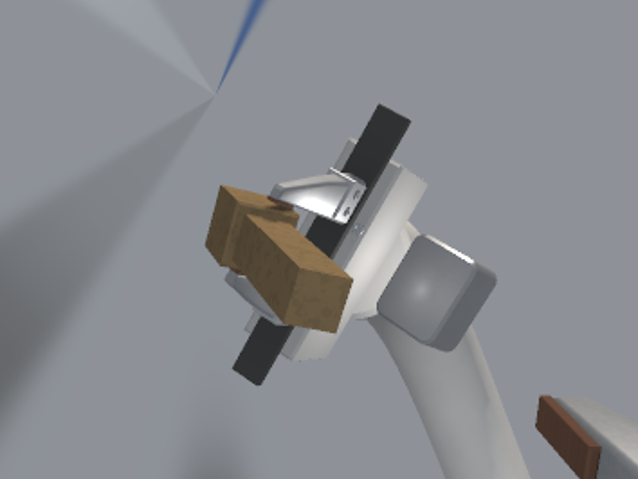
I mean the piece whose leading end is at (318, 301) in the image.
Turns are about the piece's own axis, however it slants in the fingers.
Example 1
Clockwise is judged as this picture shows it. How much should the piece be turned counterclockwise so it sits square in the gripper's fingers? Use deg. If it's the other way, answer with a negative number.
-13
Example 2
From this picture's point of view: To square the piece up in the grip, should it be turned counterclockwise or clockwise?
clockwise
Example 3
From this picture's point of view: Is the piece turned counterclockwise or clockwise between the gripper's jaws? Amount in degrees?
counterclockwise, 13 degrees
